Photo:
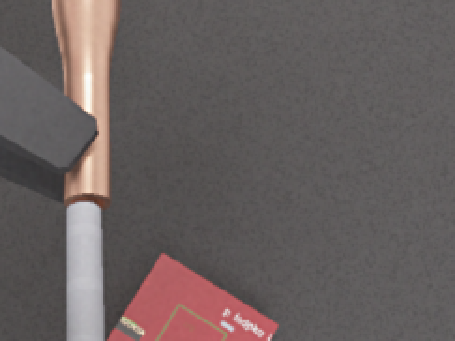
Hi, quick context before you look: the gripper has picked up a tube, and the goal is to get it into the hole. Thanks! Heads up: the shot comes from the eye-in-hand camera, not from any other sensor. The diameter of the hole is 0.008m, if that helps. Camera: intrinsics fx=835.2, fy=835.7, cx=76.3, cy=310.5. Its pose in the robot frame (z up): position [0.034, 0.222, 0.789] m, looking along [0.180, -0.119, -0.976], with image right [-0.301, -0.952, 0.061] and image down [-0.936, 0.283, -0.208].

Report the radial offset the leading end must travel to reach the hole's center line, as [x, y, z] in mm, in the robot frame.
[-3.4, -2.2, -31.3]

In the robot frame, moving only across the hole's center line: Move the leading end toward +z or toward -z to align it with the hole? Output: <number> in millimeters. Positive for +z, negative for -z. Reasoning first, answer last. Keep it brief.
Move to the right ≈ 0.9 mm, along [-0.30, -0.95, 0.07]
Move away from the viewer ≈ 31.5 mm, along [-0.10, -0.04, -0.99]
z: 0.9 × 0.07 + 31.5 × -0.99 = -31.1 mm
Answer: -31.1

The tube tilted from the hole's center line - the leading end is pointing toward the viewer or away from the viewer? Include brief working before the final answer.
If it were straight, the tube would be seen about 66° from end-on
It's seen about 59° from end-on
Its rear end leans 66 - 59 = 7° toward the viewer, so its leading end points away from the viewer
Answer: away

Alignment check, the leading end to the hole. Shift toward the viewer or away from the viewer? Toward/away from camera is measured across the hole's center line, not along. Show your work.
Leading end at (83,211), hole at (87,203)
Gap along the axis ≈ 15.8 mm
Pushed straight in, it lands at (83,137)
Its miss has a component of 65.1 px toward the viewer
Scale that way ≈ 2.07 px/mm
Offset = 65.1 / 2.07 = 31.4 mm
Answer: away

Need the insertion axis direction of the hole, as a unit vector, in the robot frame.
[0.95, -0.30, -0.08]

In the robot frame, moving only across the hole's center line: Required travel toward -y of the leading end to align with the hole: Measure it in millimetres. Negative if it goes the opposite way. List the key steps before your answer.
Move to the right ≈ 0.9 mm, along [-0.30, -0.95, 0.07]
Move away from the viewer ≈ 31.5 mm, along [-0.10, -0.04, -0.99]
y: 0.9 × -0.95 + 31.5 × -0.04 = -2.1 mm
Answer: 2.1

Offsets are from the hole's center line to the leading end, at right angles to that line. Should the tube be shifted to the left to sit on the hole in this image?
No

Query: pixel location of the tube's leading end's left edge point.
(66,211)

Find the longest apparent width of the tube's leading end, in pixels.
35

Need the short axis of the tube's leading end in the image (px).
18

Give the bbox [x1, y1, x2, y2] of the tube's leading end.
[66, 202, 101, 220]

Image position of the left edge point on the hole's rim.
(70,203)

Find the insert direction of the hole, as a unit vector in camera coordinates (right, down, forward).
[0.00, -0.96, 0.29]

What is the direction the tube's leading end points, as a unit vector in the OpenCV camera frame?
[-0.01, -0.91, 0.42]
